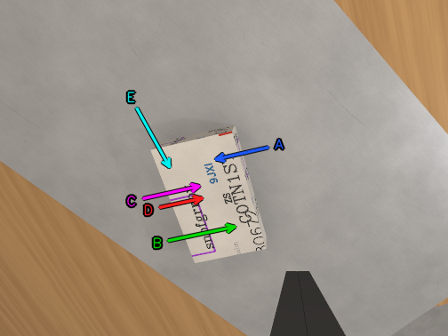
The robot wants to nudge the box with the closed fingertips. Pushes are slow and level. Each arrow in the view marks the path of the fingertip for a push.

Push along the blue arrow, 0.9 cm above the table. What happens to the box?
It slides, and turns counterclockwise by about 20° (seen from above).
